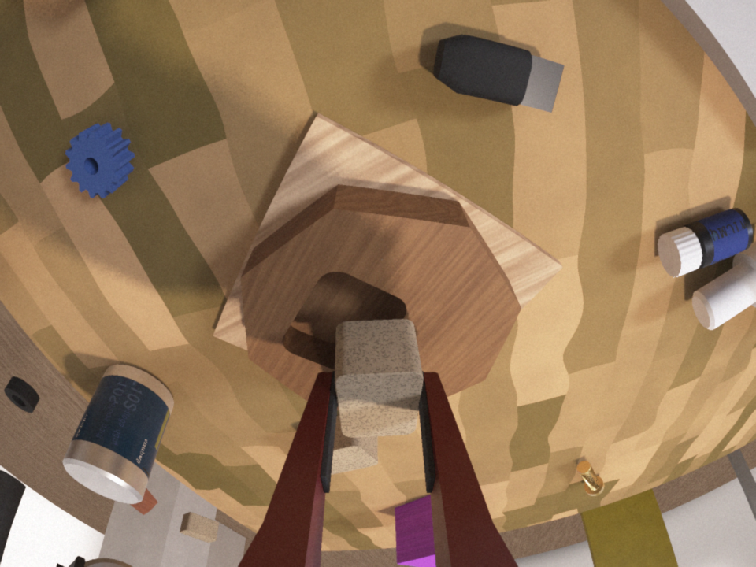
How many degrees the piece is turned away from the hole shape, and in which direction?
31° counterclockwise
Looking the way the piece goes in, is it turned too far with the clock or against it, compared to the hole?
Against it
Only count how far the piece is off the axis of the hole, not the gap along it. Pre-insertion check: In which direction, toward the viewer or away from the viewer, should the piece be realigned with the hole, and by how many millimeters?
Toward the viewer, 9 mm
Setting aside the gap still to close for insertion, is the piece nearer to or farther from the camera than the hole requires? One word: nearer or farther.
farther
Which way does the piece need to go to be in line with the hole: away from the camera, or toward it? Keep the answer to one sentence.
It needs to go toward the camera.
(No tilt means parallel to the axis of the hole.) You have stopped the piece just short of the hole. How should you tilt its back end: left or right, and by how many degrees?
Left, 3°
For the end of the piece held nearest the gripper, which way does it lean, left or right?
right
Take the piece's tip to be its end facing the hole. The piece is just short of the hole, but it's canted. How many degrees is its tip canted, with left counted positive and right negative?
+3°
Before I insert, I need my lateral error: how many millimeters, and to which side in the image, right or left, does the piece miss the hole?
12 mm, right
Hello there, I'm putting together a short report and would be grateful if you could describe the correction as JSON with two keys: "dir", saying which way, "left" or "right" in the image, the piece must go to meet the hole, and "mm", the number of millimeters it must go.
{"dir": "left", "mm": 12}
